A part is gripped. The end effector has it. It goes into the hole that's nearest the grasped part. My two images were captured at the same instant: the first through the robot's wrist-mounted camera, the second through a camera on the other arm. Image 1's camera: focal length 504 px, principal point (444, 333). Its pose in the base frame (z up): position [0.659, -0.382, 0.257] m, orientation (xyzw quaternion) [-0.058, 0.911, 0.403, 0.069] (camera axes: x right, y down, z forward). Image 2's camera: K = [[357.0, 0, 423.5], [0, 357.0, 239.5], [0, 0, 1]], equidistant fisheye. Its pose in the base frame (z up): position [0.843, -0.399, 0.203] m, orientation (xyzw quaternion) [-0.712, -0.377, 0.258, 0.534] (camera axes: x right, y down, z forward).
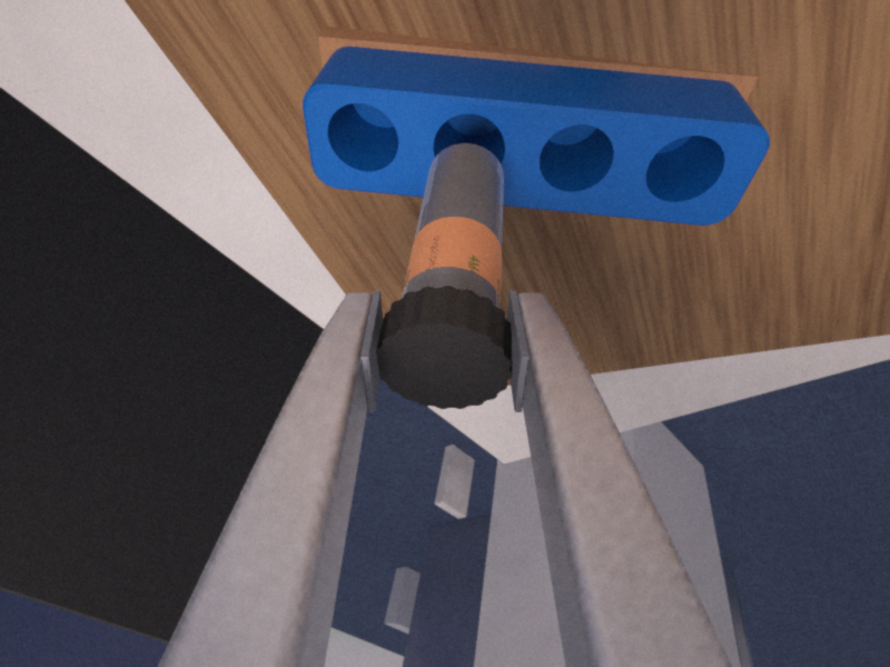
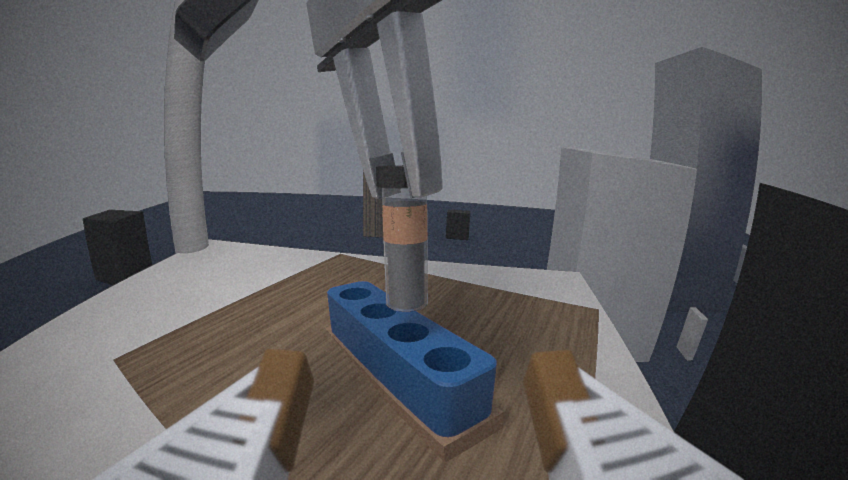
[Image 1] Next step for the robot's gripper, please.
It's lined up and straight, so slide it straight in.
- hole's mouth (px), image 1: (468, 149)
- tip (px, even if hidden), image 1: (466, 177)
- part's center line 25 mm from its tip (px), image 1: (461, 219)
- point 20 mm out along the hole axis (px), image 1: (465, 177)
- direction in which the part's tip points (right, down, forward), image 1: [0.09, -0.74, 0.67]
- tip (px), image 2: (407, 304)
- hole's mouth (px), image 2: (408, 332)
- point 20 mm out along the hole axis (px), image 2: (407, 304)
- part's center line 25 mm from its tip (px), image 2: (406, 267)
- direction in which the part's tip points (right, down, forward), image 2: [0.01, 0.97, 0.23]
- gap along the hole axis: 20.3 mm
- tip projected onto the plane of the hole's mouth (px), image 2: (407, 331)
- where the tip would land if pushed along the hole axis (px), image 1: (470, 149)
